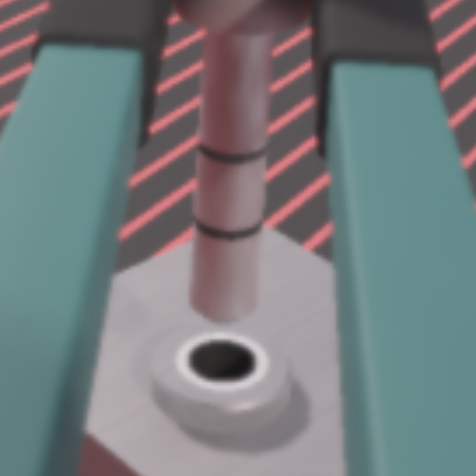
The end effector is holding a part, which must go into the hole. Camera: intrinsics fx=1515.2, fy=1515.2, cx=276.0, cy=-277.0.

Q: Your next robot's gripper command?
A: Move the part 3 mm away from the camera. Then guide it straight in.
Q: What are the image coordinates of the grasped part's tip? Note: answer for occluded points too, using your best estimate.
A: (222, 309)
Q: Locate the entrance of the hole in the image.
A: (222, 361)
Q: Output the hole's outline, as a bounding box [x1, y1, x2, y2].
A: [186, 339, 257, 384]
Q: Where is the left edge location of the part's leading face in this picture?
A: (198, 307)
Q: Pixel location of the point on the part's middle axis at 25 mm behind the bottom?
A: (237, 59)
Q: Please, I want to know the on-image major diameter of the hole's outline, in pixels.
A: 71 px
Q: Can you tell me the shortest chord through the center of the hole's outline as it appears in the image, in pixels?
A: 44 px
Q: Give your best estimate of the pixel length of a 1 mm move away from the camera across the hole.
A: 6.5
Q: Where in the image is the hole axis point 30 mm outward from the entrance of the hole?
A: (240, 72)
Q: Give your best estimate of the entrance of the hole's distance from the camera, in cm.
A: 15.8 cm
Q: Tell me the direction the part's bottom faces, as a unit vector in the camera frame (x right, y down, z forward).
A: [-0.06, 0.98, 0.21]
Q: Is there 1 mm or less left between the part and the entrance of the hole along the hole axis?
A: no
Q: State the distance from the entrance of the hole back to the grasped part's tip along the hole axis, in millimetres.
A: 8 mm
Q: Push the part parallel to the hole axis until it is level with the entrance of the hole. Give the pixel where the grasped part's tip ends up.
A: (217, 381)
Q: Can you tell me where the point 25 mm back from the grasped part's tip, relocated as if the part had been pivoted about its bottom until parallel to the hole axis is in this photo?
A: (237, 59)
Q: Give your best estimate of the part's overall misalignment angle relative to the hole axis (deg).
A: 0°
